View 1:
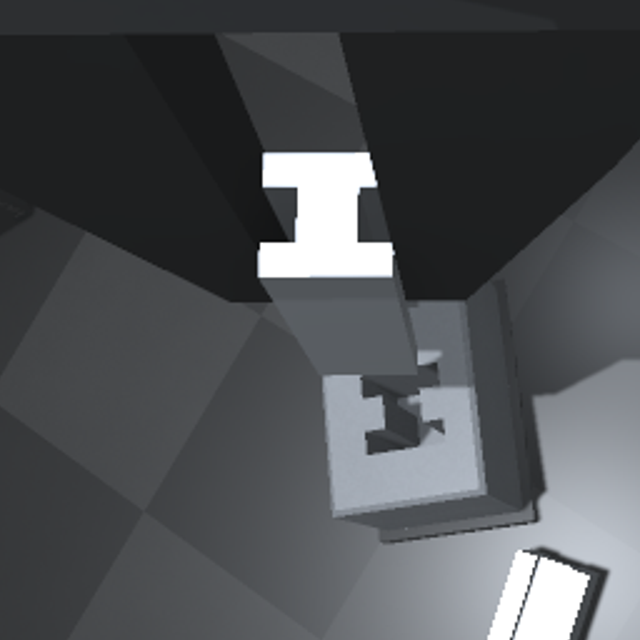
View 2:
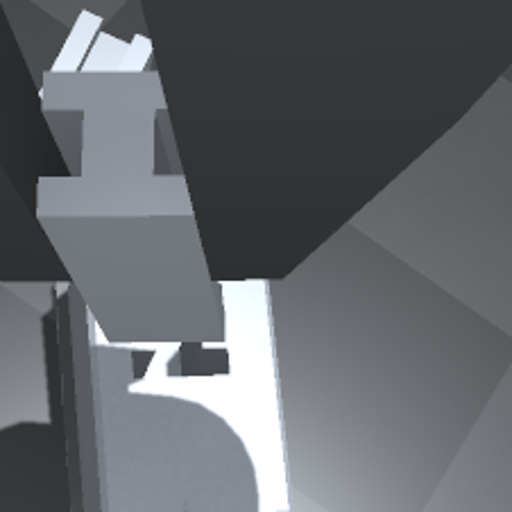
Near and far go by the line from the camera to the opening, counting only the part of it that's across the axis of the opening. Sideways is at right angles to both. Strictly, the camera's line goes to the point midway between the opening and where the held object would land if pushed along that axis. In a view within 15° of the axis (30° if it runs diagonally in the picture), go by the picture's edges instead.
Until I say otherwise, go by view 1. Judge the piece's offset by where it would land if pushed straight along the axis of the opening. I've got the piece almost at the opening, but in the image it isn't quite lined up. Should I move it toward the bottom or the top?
bottom
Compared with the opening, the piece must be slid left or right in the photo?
Left
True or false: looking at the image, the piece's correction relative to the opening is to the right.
False
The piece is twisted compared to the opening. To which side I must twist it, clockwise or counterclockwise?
Counterclockwise
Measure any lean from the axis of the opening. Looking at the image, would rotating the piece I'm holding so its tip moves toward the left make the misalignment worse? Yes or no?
Yes
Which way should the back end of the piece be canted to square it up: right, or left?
It should be canted left.
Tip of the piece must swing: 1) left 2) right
2
